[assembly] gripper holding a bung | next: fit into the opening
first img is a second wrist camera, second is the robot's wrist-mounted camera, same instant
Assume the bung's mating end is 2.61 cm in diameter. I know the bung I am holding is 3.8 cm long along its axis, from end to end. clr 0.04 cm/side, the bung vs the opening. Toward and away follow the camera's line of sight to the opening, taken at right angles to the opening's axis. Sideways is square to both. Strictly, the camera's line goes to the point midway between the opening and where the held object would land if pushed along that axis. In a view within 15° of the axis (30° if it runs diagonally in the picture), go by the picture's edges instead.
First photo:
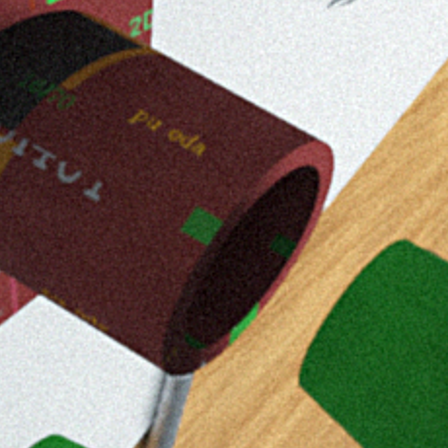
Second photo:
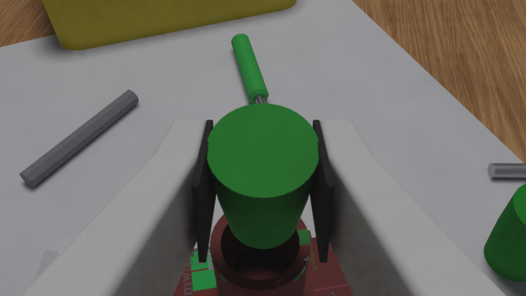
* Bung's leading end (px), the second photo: (262, 215)
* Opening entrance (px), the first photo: (258, 254)
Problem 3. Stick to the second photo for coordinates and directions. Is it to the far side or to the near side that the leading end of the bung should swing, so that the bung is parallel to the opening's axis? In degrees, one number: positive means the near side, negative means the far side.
7
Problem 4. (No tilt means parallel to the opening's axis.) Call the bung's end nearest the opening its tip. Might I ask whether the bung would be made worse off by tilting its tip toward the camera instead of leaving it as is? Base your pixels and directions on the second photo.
No
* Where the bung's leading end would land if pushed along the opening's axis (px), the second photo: (263, 239)
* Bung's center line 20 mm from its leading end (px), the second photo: (262, 183)
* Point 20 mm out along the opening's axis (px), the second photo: (259, 209)
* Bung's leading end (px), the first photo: (358, 311)
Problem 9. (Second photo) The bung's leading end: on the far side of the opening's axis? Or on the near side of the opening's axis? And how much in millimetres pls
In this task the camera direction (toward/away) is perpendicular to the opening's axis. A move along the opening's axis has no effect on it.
1 mm to the far side
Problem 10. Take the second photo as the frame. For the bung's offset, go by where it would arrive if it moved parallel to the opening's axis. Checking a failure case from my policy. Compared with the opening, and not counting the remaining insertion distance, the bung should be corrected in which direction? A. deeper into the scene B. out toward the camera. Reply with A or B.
B
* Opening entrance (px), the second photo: (260, 242)
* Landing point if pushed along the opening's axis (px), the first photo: (261, 256)
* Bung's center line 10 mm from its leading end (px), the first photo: (418, 355)
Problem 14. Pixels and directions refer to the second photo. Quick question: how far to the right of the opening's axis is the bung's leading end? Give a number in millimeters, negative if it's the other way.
1
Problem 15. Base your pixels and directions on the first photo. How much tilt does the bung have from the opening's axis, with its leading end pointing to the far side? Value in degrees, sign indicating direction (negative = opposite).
4
